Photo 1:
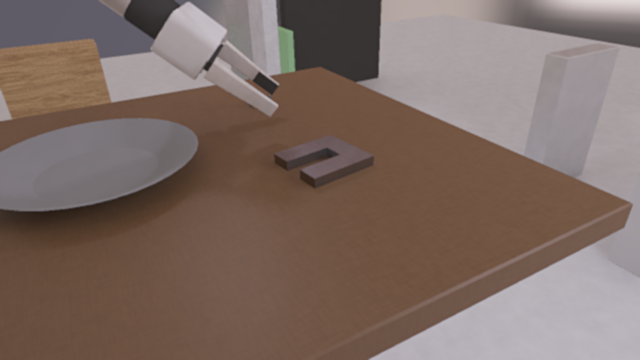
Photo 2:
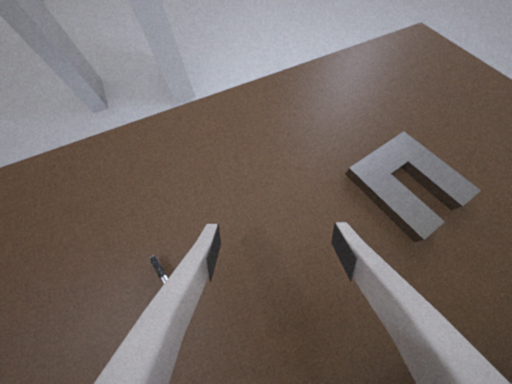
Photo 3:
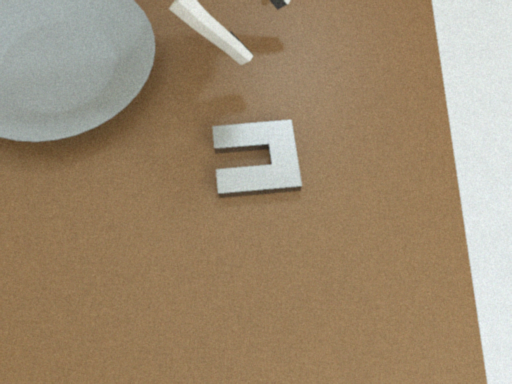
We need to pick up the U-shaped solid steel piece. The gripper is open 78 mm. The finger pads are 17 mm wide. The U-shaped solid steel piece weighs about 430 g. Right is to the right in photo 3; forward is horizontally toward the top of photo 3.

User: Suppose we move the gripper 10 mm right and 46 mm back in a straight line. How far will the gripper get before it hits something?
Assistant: All the way
